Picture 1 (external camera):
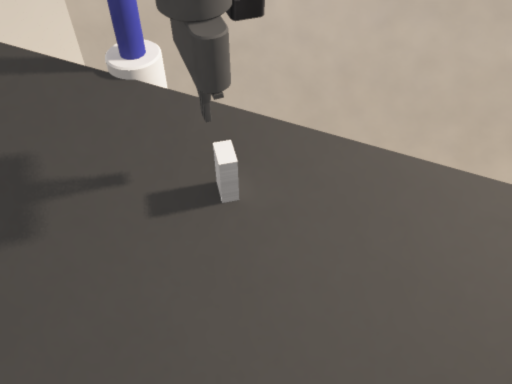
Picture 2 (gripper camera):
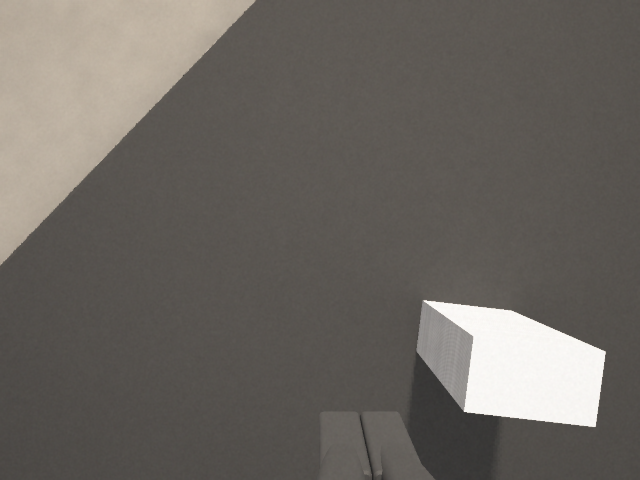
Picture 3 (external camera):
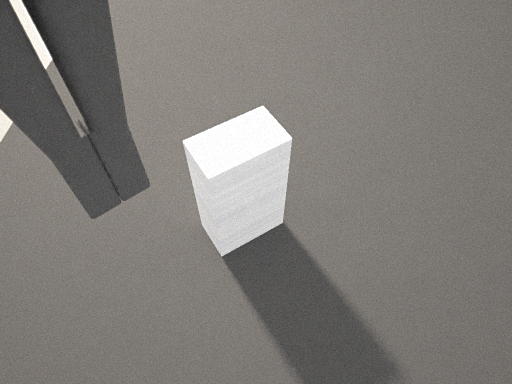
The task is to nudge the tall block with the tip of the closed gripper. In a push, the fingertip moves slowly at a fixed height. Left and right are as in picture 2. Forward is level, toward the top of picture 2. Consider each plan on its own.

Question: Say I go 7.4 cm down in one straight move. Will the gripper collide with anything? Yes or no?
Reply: No

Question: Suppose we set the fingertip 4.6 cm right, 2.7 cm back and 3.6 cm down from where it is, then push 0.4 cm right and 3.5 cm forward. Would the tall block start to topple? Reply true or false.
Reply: true
